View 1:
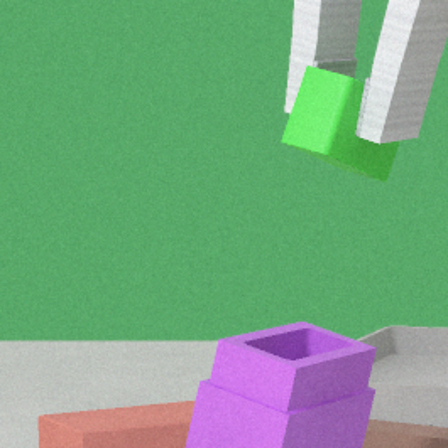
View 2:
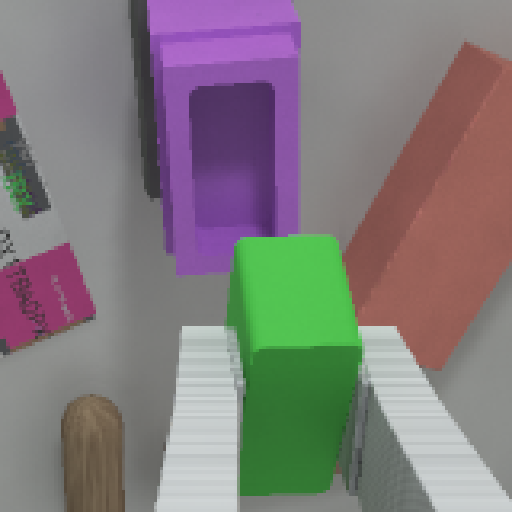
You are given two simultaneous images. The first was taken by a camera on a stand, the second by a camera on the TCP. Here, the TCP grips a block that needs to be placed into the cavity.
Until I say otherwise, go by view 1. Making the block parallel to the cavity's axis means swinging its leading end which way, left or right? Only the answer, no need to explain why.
right
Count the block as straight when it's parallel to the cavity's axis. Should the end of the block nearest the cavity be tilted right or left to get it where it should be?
right
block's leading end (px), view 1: (334, 162)
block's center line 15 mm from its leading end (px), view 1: (351, 113)
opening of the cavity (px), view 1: (300, 343)
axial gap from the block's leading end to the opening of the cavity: 54.9 mm
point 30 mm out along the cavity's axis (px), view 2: (248, 245)
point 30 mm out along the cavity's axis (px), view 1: (322, 246)
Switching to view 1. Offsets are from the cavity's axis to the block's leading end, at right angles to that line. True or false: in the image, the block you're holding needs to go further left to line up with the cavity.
False
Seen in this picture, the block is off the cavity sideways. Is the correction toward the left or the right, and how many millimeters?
Toward the right, 1.8 mm
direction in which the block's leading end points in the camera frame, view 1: [-0.32, 0.95, -0.03]
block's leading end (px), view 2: (274, 318)
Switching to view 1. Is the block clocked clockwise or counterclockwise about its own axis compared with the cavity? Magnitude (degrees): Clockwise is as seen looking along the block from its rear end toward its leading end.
5° clockwise
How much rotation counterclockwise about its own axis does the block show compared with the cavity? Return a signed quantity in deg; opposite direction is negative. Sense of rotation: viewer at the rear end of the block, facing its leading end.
-5
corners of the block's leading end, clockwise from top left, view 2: (234, 236), (340, 234), (309, 387), (218, 390)
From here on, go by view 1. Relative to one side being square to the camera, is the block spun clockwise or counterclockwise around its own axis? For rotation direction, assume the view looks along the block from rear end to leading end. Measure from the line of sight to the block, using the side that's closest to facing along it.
clockwise
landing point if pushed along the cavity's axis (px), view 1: (294, 341)
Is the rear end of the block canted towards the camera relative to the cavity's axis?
no
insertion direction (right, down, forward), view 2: [-0.01, -0.57, 0.82]
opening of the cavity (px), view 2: (234, 172)
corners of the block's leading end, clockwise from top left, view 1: (278, 140), (325, 154), (388, 183), (343, 170)
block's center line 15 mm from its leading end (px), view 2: (286, 387)
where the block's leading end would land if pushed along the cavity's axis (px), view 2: (243, 172)
